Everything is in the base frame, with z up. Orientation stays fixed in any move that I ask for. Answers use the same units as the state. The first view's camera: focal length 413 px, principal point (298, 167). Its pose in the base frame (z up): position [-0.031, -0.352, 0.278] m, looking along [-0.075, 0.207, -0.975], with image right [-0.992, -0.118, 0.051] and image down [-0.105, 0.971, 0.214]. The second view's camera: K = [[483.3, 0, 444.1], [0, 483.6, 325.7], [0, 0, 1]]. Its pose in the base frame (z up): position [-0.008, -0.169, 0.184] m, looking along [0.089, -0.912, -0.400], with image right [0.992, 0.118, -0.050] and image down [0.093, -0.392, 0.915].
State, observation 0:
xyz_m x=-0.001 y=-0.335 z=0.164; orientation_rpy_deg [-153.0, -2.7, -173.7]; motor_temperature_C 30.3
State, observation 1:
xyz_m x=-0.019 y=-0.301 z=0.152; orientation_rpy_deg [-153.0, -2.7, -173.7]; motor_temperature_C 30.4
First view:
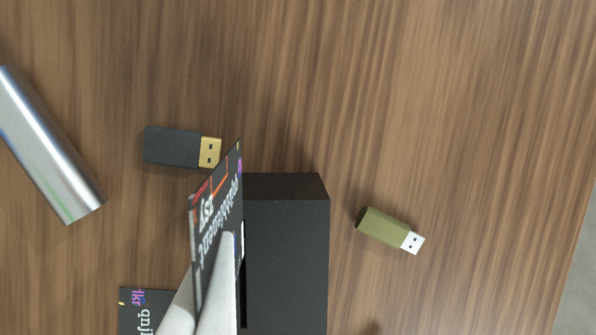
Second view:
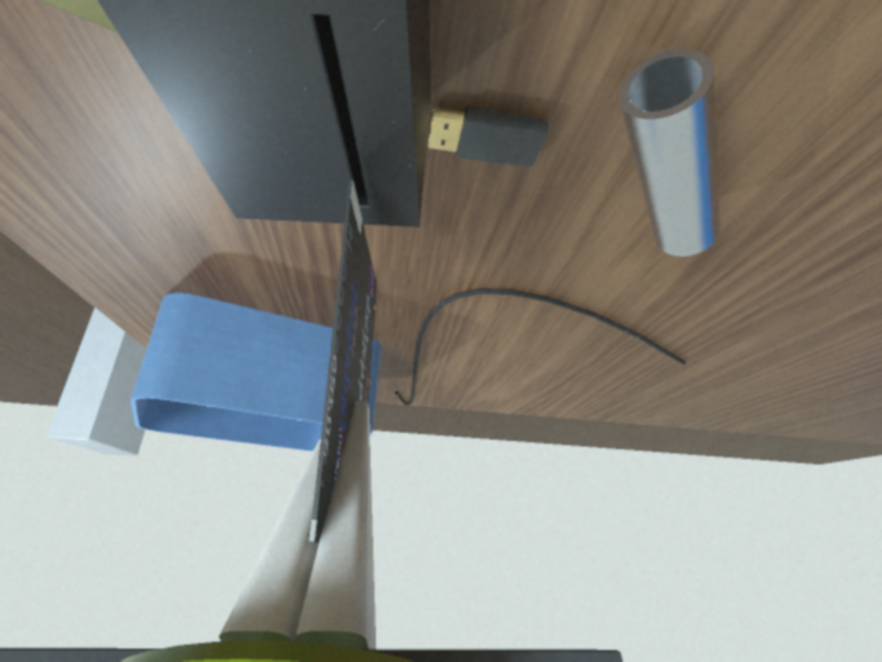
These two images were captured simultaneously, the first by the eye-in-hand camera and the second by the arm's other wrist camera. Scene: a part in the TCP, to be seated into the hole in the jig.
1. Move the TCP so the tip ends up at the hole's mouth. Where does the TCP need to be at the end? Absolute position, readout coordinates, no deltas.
x=-0.023 y=-0.262 z=0.148
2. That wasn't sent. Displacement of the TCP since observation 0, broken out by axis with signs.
x=-0.018 y=0.034 z=-0.012
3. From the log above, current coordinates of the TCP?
x=-0.019 y=-0.301 z=0.152
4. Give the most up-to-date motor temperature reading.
30.4 C
